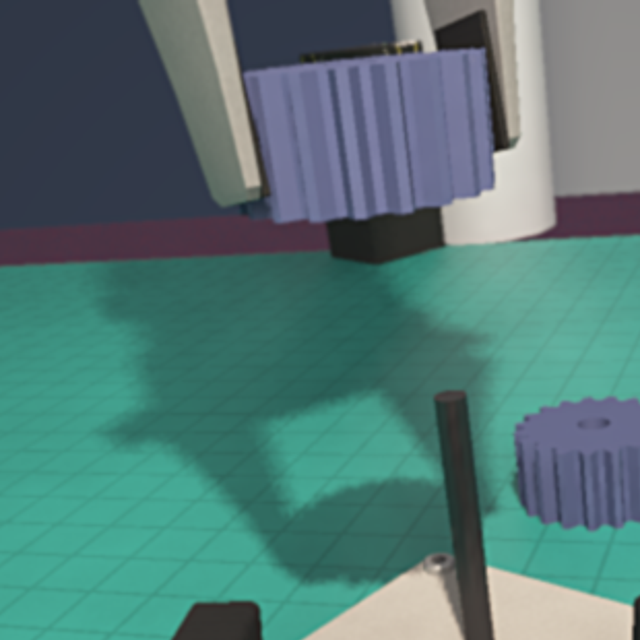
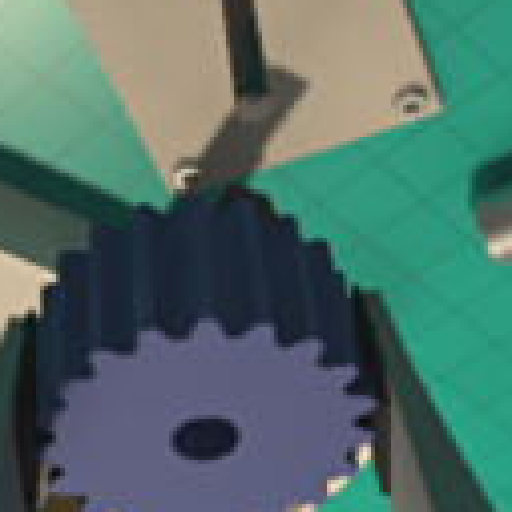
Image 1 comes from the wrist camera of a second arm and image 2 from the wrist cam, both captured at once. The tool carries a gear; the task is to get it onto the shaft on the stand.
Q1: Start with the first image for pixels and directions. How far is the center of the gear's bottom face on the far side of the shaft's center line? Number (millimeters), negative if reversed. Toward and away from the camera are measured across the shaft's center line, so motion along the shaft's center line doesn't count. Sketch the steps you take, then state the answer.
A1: The first image: leading end at (368, 197), shaft at (450, 395)
The second image: leading end at (193, 308), shaft at (254, 106)
Let g be the gap along the axis, d the offset away from the first image's camera, and s the offset to the right in the first image
s ≈ -8.2 mm
In the first image it looks 28.9 mm out along the axis: 0.95 g + 0.32 d + 0.01 s = 28.9
In the second image it looks 22.0 mm out along the axis: 0.64 g - 0.64 d + 0.43 s = 22.0
Solving: g = 32.9 mm, d = -7.0 mm
Final answer: -7.0
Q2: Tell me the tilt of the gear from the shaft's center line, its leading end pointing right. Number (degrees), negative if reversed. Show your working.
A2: Leading end at (368, 197)
10 mm back along its center line: (359, 122)
If it were straight, that would be at (358, 123)
The difference has a component of 0.9 px right
At about 7.31 px/mm, that's 0.9 / 7.31 = 0.1 mm
Its tail end leans asin(0.1 / 10) = 1° that way, so its leading end points left
Final answer: -1
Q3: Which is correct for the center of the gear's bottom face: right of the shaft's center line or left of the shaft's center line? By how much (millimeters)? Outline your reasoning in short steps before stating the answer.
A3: Leading end at (368, 197), shaft at (450, 395)
Gap along the axis ≈ 33.0 mm
Pushed straight on, it lands at (400, 416)
Its miss has a component of 52.4 px left
Scale that way ≈ 6.41 px/mm
Offset = 52.4 / 6.41 = 8.2 mm
Final answer: left, 8.2 mm
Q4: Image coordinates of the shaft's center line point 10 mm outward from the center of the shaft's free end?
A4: (442, 334)
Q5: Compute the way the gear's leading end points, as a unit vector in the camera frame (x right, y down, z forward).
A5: [0.09, 0.91, 0.40]
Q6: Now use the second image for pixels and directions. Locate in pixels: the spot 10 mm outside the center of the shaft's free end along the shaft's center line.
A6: (261, 155)
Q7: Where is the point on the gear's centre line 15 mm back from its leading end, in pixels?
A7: (203, 417)
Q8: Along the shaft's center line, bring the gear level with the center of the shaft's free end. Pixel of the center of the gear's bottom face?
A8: (179, 124)
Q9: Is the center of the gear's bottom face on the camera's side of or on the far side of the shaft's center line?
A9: far side
